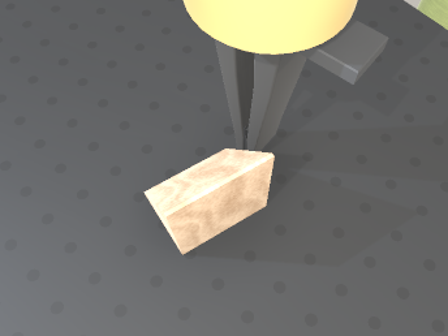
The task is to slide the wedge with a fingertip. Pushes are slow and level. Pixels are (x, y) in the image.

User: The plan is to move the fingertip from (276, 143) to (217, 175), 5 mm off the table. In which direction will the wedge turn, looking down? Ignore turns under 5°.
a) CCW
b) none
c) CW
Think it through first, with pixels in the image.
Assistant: In the image, it goes mostly left.
The center of mass is at (209, 194). Projected to the push's height, it's at (210, 204).
The push's line passes above the center of mass.
Pushing left, above the center of mass, turns it counterclockwise.
Answer: a
